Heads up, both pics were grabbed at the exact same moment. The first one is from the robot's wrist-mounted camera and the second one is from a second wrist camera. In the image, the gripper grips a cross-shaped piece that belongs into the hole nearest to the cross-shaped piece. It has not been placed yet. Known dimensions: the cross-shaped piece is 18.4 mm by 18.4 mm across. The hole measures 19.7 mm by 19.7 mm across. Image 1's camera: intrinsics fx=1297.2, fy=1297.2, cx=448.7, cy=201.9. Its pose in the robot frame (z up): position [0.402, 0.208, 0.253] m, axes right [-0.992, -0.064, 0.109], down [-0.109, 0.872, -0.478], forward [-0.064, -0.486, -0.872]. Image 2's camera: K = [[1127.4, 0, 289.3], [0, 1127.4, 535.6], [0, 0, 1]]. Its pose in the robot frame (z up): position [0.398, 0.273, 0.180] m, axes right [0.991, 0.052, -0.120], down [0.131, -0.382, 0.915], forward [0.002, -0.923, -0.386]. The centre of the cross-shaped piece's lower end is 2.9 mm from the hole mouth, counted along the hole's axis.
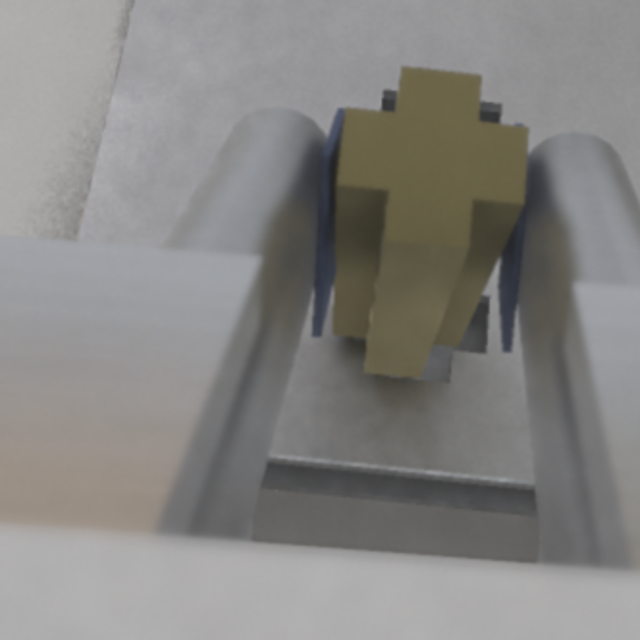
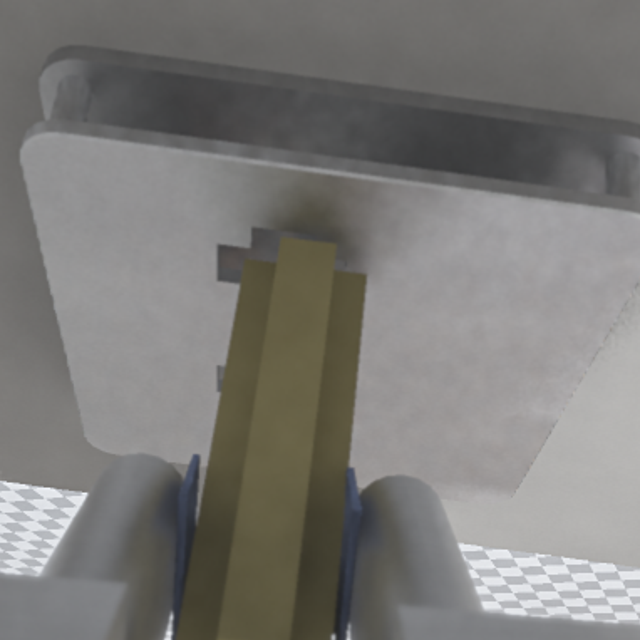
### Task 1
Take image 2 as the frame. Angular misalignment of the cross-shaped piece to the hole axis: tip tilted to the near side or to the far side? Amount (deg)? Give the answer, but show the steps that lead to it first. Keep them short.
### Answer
Tip at x=303, y=286
50 mm back along its center line: x=265, y=565
If it were straight, that would be at x=261, y=594
The difference has a component of 23.3 px to the near side
At about 2.65 px/mm, that's 23.3 / 2.65 = 8.8 mm
Its tail end leans asin(8.8 / 50) = 10° that way, so its tip points to the far side
Answer: 10 degrees to the far side
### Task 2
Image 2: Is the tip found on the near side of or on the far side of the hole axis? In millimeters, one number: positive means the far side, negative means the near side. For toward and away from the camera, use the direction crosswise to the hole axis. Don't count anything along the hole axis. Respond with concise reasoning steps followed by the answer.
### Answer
Image 2: tip at x=303, y=286, hole at x=280, y=271
Image 1: tip at x=397, y=313, hole at x=423, y=317
Let g be the gap along the axis, d the offset away from image 2's camera, and s the offset to the right in image 2
s ≈ 3.9 mm
In image 2 it looks 1.6 mm out along the axis: 0.81 g + 0.58 d - 0.01 s = 1.6
In image 1 it looks -0.3 mm out along the axis: 0.41 g + 0.91 d - 0.09 s = -0.3
Solving: g = 2.9 mm, d = -1.3 mm
Answer: -1.3
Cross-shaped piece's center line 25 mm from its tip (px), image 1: x=408, y=267
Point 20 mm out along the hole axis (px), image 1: x=436, y=258
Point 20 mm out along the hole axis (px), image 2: x=263, y=383
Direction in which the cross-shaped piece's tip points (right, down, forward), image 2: [0.11, -0.83, 0.54]
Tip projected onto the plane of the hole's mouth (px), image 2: x=306, y=270
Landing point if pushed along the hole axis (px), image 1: x=396, y=321
